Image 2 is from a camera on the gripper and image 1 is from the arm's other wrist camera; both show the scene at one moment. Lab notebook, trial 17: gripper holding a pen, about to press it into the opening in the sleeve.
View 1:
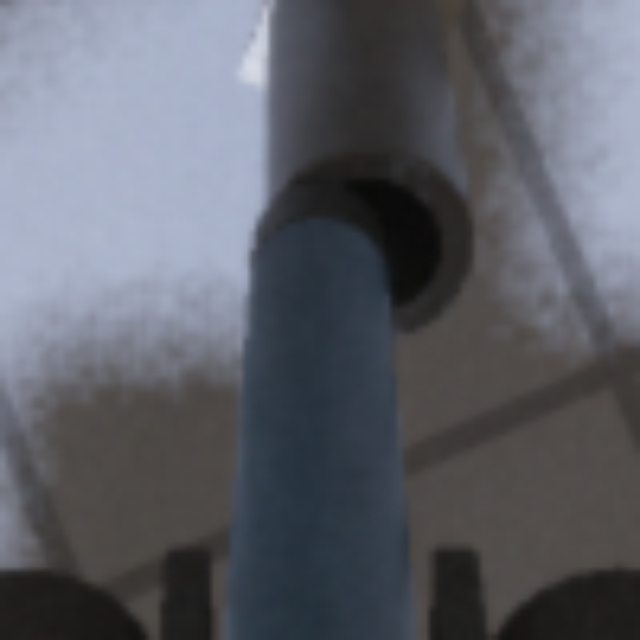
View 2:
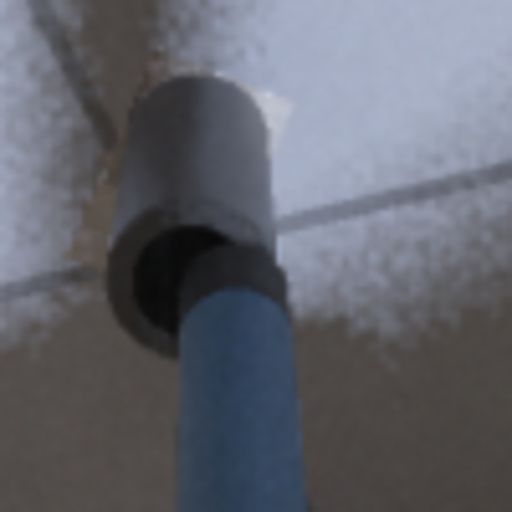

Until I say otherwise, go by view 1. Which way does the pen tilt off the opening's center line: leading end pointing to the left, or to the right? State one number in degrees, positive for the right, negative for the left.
0
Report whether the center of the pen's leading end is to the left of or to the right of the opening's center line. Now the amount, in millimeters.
Left, 3.1 mm
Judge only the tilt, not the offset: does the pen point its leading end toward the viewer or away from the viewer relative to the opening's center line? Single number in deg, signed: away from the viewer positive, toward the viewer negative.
+6
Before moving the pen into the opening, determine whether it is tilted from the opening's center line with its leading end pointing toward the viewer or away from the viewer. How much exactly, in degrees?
Away, 6°
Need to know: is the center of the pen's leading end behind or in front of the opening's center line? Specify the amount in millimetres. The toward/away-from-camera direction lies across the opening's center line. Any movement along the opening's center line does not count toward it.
In front, 0.5 mm
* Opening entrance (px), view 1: x=369, y=246
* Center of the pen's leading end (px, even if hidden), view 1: x=318, y=243
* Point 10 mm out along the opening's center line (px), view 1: x=374, y=309
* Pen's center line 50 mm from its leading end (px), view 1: x=319, y=527
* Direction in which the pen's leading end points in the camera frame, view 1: [0.01, -0.15, 0.99]
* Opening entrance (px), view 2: x=191, y=282
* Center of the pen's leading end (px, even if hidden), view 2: x=234, y=288
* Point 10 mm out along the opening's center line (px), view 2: x=190, y=323
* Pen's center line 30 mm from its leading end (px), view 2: x=240, y=476
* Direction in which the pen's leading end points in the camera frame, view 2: [-0.01, -0.38, 0.93]
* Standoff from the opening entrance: 0.5 mm
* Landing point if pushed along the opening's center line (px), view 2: x=234, y=286
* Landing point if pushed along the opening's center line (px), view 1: x=318, y=240
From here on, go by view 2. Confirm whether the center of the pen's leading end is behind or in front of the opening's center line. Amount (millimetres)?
Behind, 0.3 mm
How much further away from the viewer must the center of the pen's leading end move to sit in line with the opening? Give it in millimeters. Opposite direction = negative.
-0.3
